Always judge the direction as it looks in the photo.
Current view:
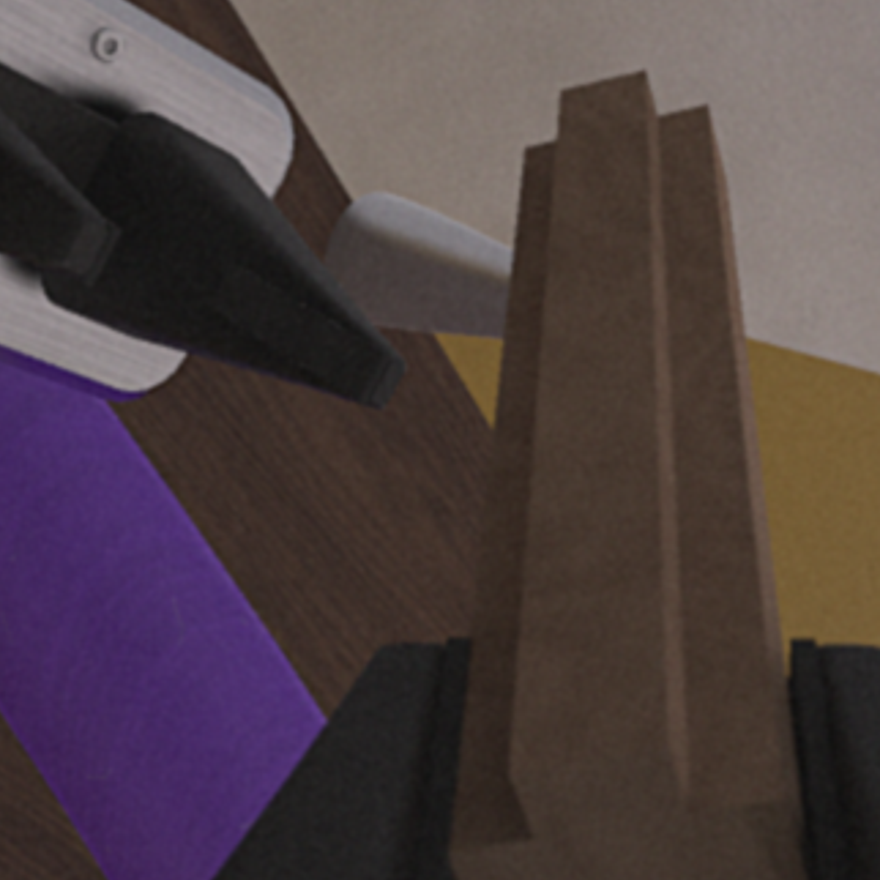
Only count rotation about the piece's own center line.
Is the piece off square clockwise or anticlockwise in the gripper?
Anticlockwise
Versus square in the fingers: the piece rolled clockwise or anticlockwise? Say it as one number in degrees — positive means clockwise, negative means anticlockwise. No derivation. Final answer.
-14
